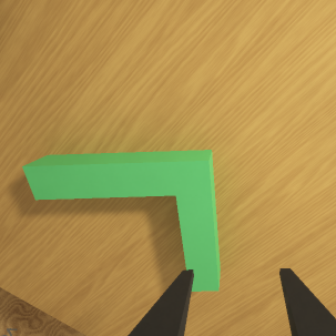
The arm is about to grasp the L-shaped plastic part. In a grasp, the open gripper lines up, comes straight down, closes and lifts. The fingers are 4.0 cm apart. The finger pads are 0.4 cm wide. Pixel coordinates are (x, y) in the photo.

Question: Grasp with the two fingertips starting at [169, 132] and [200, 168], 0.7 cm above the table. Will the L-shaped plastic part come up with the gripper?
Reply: No
